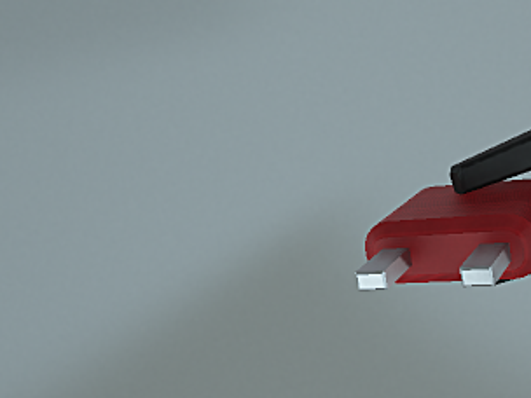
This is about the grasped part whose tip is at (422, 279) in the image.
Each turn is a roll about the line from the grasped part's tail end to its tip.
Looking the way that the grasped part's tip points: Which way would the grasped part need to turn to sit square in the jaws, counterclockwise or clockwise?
clockwise

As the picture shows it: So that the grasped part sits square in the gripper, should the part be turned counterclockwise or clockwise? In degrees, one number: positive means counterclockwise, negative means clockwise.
9.3

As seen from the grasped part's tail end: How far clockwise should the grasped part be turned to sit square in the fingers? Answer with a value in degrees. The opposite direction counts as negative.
9.3

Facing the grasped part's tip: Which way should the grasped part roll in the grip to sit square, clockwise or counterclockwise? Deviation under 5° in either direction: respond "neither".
counterclockwise
